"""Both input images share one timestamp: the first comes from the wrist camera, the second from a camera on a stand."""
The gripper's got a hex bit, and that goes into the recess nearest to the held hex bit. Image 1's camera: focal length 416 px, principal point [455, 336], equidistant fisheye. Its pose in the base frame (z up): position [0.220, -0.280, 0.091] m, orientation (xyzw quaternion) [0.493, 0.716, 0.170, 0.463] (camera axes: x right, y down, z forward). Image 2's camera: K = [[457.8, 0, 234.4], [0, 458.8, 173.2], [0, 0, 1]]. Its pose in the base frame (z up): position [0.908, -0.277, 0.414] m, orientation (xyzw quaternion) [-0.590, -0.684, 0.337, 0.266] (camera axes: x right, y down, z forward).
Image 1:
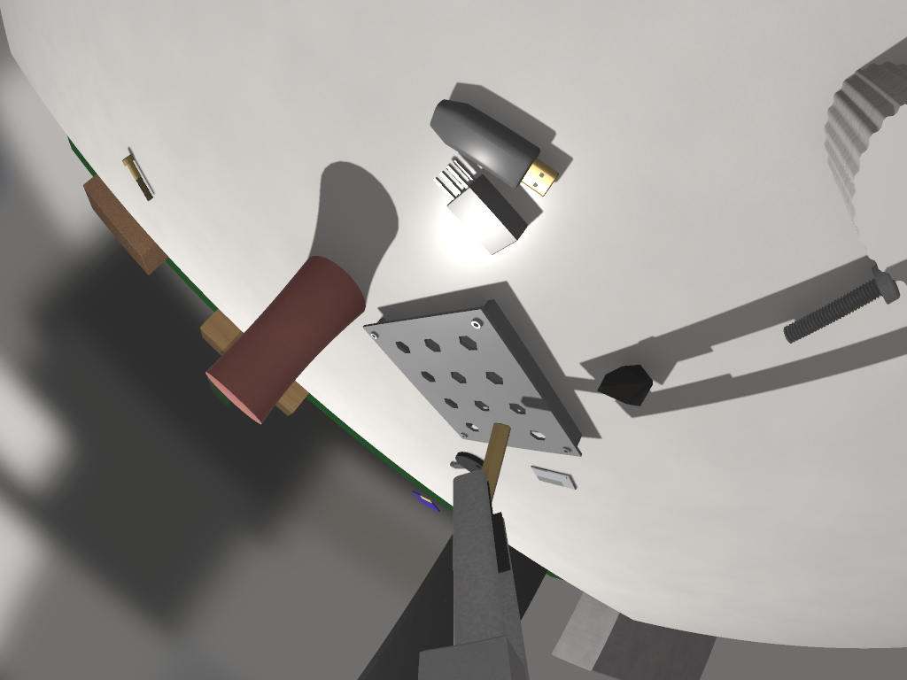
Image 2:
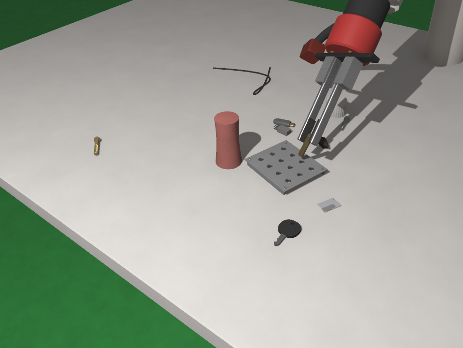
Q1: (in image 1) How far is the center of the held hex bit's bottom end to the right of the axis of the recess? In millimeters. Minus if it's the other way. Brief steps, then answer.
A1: Tip at [502, 424], recess at [517, 408]
Gap along the axis ≈ 10.8 mm
Pushed straight in, it lands at [513, 404]
Its miss has a component of 5.1 px left
Scale that way ≈ 2.31 px/mm
Offset = 5.1 / 2.31 = 2.2 mm
Answer: -2.2

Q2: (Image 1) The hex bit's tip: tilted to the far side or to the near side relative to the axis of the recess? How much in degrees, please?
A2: near side, 16°
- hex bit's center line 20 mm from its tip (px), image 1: [490, 471]
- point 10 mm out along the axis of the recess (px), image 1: [507, 427]
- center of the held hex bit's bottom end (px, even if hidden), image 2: [300, 154]
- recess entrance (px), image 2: [301, 161]
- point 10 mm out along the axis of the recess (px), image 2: [302, 156]
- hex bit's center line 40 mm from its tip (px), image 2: [309, 138]
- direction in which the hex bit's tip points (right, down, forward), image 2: [-0.18, 0.53, 0.83]
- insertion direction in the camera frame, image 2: [0.03, 0.77, 0.63]
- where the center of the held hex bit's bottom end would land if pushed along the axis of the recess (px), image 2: [300, 160]

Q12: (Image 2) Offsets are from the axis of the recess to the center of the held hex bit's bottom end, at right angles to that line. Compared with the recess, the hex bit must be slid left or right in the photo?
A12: Right

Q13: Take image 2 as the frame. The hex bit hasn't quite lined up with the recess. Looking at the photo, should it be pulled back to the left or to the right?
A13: It should be pulled back to the right.
